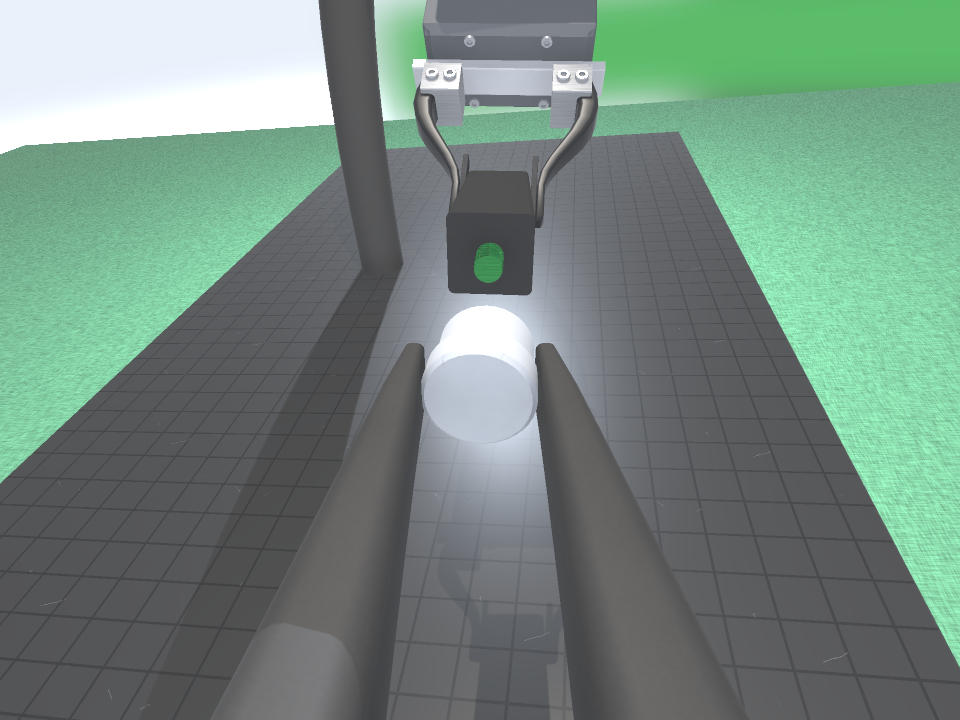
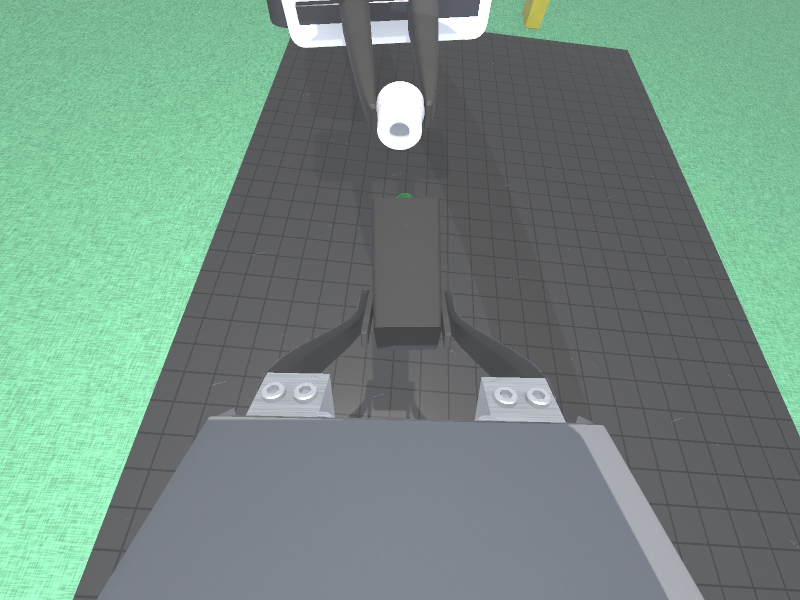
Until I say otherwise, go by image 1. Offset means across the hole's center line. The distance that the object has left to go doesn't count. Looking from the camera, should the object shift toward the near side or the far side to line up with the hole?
Near side

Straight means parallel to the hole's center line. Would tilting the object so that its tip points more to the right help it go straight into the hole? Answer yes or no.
no

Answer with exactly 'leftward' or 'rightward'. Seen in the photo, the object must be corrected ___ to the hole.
rightward

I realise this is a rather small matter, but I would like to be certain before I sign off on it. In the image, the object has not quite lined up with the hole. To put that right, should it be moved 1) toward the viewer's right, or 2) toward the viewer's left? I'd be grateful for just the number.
1
